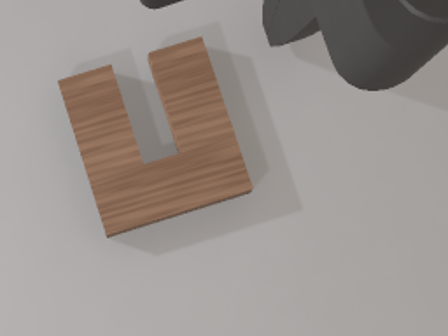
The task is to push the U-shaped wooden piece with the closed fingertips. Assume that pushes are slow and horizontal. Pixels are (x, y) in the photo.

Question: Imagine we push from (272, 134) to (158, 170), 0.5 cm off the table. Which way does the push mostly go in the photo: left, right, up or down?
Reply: left

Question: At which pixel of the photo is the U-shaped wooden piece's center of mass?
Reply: (156, 142)

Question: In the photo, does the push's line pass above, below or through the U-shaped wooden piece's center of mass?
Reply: Below it

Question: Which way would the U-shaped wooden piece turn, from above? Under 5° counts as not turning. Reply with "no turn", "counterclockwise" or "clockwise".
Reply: clockwise
